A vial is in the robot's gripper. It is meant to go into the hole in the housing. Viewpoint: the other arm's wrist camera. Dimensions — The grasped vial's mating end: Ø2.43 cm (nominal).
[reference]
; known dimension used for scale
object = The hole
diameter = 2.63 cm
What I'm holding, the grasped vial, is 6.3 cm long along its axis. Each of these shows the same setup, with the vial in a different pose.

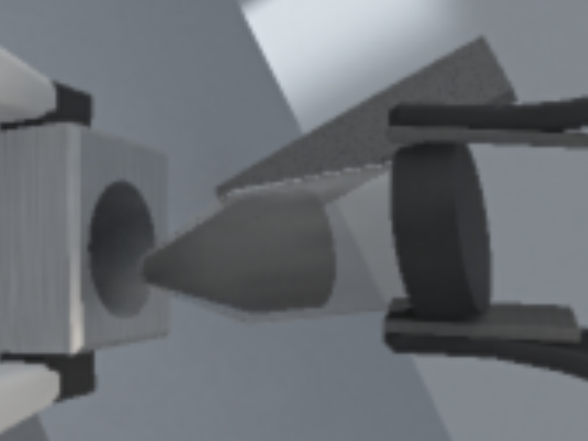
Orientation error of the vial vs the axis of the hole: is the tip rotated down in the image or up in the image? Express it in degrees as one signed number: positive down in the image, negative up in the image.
6
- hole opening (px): [124, 250]
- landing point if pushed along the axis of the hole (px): [134, 271]
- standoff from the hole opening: 0.0027 m

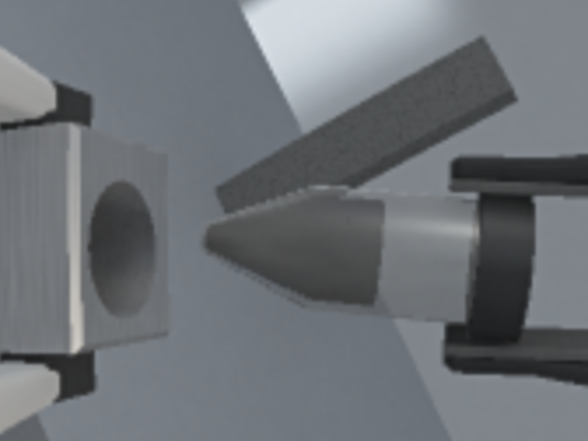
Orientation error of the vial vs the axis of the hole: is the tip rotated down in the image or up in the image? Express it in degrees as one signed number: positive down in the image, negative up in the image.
-7
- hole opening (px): [124, 250]
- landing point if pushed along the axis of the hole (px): [157, 239]
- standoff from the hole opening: 0.0106 m

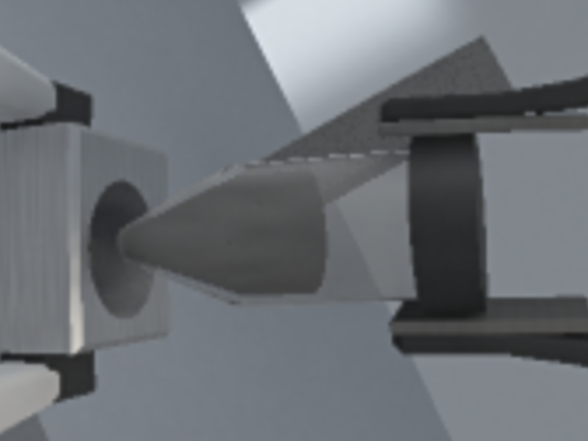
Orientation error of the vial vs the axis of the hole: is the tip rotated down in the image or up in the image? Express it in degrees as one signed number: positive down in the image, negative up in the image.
2
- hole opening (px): [124, 250]
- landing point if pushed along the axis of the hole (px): [110, 245]
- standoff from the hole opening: 0.0033 m

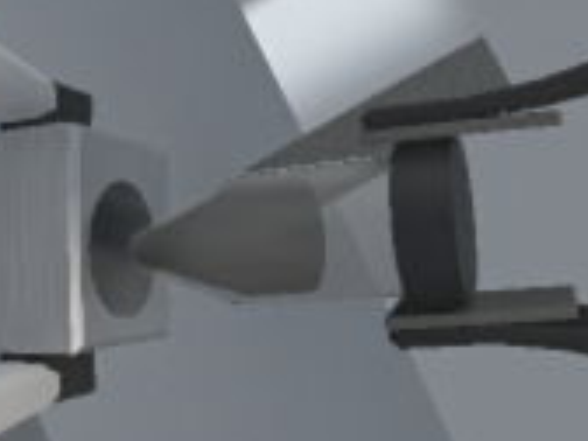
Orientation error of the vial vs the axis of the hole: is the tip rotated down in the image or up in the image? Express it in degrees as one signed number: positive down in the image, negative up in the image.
3
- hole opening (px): [124, 250]
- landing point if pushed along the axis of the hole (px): [136, 251]
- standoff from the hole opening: 0.0004 m

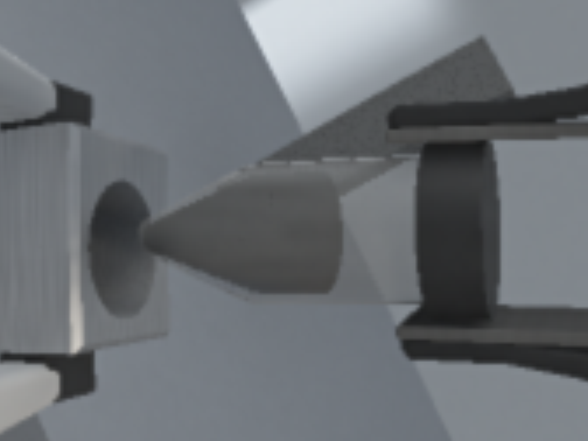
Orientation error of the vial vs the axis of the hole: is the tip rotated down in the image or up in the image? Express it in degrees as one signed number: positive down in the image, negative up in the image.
0
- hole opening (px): [124, 250]
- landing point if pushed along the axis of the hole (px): [122, 238]
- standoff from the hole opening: 0.0051 m

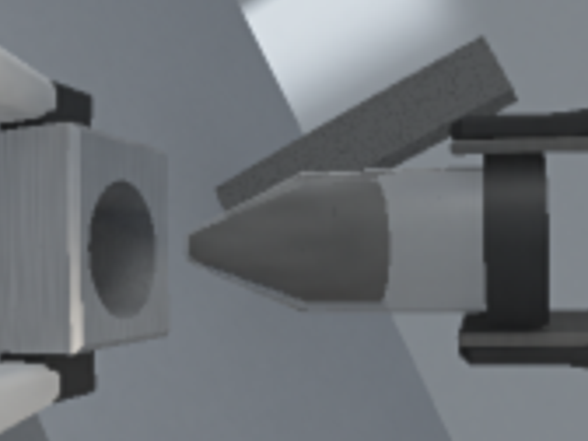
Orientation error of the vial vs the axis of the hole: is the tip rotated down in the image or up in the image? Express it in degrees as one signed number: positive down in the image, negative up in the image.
0
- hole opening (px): [124, 250]
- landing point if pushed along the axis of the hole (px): [124, 250]
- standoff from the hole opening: 0.0137 m
